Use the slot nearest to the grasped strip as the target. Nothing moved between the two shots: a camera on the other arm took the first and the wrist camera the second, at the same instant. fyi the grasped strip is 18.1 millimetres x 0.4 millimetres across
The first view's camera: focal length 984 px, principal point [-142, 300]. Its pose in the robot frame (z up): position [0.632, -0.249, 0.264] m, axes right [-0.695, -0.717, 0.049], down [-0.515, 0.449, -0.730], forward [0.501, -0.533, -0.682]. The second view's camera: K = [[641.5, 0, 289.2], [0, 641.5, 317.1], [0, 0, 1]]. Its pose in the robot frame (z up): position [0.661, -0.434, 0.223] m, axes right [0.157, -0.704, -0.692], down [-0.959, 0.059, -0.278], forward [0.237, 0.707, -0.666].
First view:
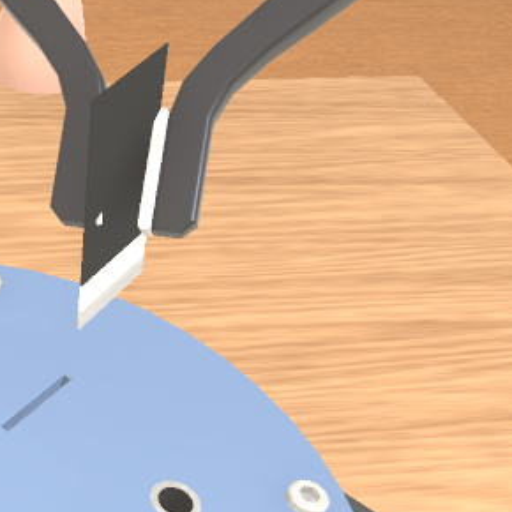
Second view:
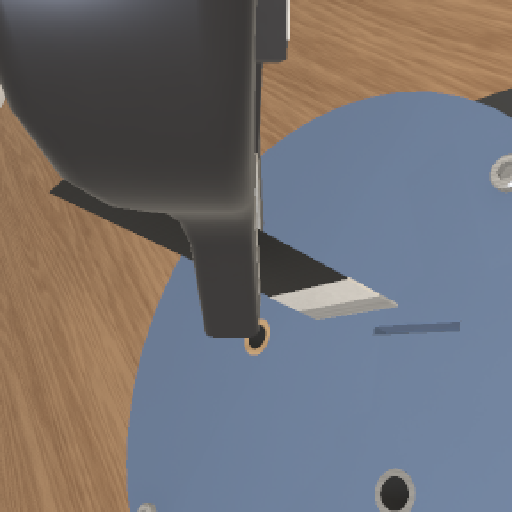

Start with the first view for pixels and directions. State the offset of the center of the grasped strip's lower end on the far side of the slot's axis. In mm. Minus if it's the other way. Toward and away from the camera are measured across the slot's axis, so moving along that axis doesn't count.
4.1

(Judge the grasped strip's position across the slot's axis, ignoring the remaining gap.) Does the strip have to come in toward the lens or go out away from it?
in

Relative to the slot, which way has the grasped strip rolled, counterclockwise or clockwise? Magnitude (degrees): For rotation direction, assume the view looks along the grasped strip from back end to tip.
counterclockwise, 0.3°

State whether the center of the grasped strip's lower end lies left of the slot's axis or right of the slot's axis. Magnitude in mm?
right, 7.6 mm

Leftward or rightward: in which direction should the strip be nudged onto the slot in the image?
Leftward

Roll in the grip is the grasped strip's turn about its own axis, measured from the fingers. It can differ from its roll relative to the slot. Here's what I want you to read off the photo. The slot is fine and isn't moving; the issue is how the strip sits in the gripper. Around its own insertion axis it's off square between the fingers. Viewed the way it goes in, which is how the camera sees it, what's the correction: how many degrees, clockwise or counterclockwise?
24.0 degrees counterclockwise

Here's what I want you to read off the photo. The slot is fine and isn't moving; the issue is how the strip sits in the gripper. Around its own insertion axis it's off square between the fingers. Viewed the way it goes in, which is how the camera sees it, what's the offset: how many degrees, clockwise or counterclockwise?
24.0 degrees clockwise

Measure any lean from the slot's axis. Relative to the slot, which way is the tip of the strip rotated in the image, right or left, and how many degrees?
Right, 8.2 degrees

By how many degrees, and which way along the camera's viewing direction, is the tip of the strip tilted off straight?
5.0° away from the camera

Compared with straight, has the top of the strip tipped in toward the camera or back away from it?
It has tipped 5.0 degrees in toward the camera.
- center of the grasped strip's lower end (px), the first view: [110, 299]
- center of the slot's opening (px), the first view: [36, 401]
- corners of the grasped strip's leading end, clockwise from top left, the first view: [78, 327], [138, 271], [140, 272], [80, 328]
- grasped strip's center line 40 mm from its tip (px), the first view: [128, 104]
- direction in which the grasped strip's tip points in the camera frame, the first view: [0.11, 0.70, 0.70]
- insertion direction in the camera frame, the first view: [-0.05, 0.73, 0.68]
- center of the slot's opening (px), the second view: [413, 328]
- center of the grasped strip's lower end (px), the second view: [354, 312]
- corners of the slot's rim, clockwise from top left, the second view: [374, 326], [459, 321], [458, 329], [373, 334]
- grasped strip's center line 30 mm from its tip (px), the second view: [188, 229]
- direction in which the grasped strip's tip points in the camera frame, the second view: [0.77, 0.35, 0.54]
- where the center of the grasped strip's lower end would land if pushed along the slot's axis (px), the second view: [443, 352]
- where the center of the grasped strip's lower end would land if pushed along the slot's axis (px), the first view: [80, 397]

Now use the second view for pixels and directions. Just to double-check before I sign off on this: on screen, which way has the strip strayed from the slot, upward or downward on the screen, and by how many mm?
Downward, 1.9 mm
